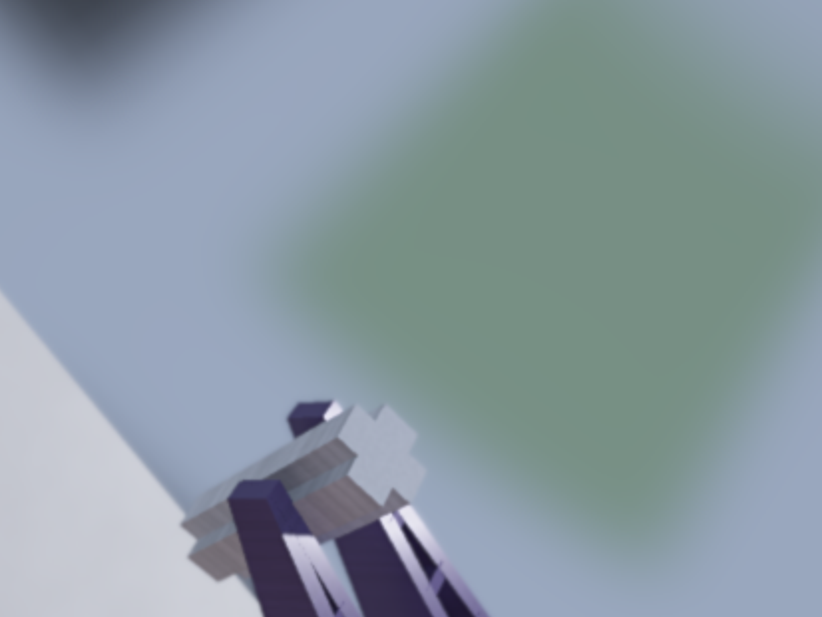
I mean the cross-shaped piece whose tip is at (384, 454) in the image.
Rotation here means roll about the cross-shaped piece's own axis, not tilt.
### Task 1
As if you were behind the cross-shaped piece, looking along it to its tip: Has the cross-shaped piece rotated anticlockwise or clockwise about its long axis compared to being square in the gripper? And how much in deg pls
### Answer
clockwise, 5°
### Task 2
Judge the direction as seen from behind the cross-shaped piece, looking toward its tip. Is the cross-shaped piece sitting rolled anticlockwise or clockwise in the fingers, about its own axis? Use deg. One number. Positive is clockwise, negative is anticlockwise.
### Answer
5
